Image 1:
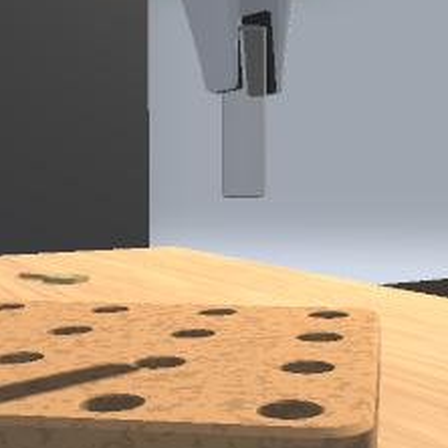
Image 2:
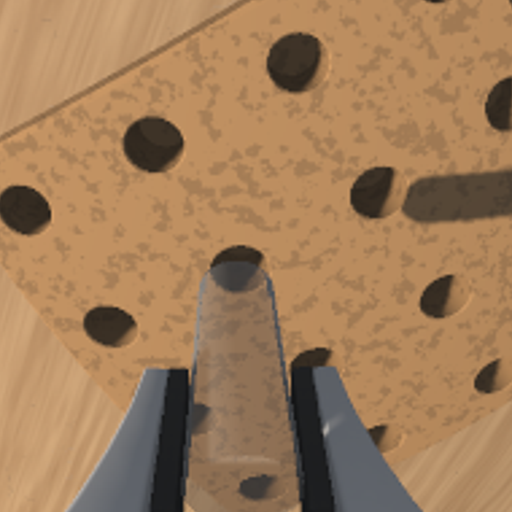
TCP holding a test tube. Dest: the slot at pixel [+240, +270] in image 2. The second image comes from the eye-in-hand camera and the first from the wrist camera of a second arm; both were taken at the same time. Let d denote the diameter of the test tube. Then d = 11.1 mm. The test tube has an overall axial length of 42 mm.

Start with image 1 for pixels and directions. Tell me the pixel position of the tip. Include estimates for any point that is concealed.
(243, 196)
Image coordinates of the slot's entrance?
(190, 333)
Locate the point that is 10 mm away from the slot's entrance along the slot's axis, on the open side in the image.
(190, 296)
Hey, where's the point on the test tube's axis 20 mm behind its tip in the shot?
(243, 117)
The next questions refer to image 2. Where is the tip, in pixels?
(236, 288)
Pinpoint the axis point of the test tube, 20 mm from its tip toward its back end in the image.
(238, 364)
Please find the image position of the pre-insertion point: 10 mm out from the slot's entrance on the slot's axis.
(241, 293)
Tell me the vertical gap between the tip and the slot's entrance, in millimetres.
37
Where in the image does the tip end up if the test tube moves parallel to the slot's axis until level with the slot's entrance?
(236, 199)
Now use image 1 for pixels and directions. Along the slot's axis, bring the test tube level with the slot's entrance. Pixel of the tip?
(243, 341)
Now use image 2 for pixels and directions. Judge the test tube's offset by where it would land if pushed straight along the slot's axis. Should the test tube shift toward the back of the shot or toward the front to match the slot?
Toward the back
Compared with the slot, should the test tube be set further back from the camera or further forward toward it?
Further back
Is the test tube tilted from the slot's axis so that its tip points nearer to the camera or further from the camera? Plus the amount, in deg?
1 degree further
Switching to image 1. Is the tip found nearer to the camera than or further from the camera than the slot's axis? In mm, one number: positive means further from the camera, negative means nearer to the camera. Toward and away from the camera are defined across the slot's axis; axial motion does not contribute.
-11
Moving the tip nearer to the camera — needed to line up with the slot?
no
